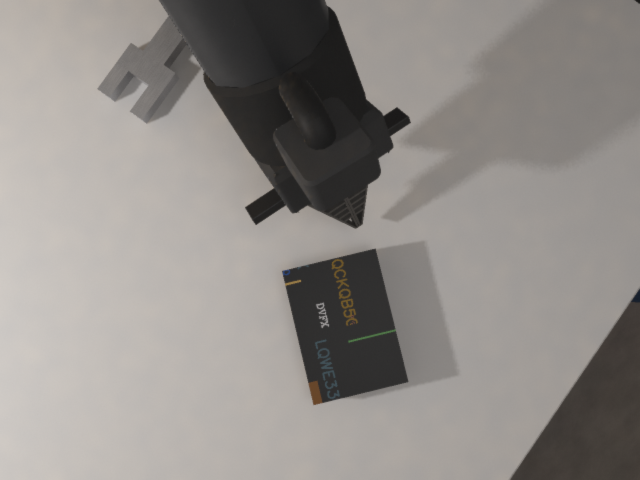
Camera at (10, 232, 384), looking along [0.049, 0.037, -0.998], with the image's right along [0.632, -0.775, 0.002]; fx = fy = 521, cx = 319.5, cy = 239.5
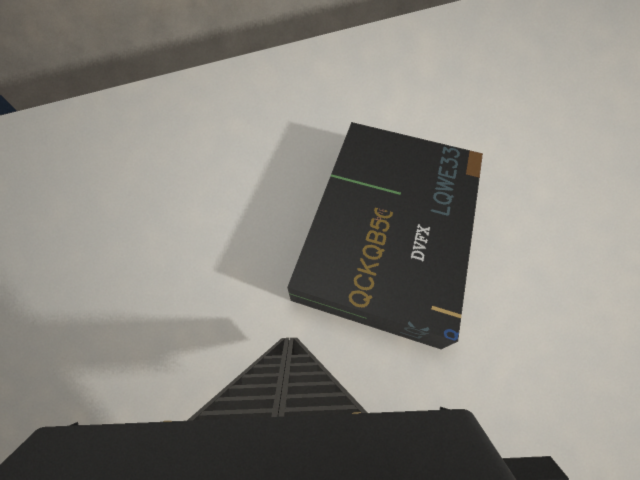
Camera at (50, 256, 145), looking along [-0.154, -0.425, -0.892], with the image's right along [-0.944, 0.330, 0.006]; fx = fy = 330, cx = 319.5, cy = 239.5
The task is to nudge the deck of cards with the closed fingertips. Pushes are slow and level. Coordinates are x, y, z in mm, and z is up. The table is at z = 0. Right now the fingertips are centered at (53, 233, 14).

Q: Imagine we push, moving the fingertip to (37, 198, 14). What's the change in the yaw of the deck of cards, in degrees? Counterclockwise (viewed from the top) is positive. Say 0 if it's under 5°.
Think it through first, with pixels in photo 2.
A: The push goes from (289, 346) to (302, 256).
In photo 2, it goes mostly up.
The center of mass is at (391, 223). Projected to the push's height, it's at (393, 218).
The push's line passes left of the center of mass.
Pushing up, left of the center of mass, turns it clockwise.
Answer: -13
